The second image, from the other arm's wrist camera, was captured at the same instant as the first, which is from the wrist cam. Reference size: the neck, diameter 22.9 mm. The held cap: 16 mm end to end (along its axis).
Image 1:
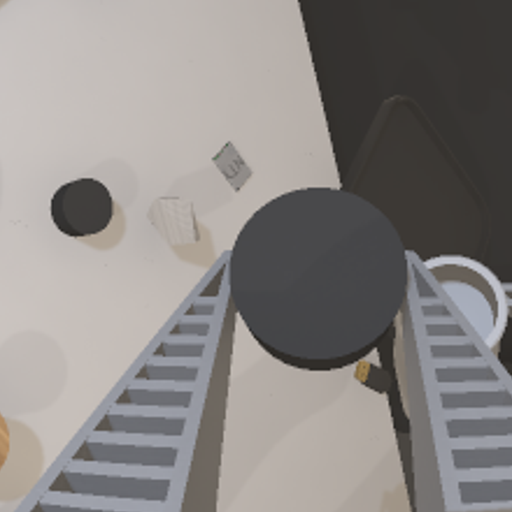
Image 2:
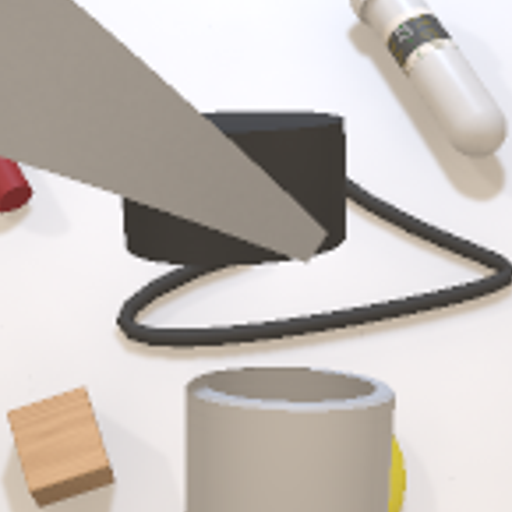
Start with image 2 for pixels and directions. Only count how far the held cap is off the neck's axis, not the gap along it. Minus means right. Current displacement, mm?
6.9 mm
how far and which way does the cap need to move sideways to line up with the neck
6.9 mm right
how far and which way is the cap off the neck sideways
6.9 mm left
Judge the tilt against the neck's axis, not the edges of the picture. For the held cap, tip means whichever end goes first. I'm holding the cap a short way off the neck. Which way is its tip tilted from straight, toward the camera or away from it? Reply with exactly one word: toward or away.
away
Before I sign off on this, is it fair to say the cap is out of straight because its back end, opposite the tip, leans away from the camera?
No
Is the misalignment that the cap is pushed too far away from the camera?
Yes
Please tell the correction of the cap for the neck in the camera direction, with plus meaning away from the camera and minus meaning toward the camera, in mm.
-23.0 mm
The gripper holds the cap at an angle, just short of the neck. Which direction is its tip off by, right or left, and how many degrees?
Right, 3 degrees
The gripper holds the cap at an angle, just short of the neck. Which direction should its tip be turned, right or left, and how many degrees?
Left, 3 degrees
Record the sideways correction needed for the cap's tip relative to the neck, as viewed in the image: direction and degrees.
Left, 3°
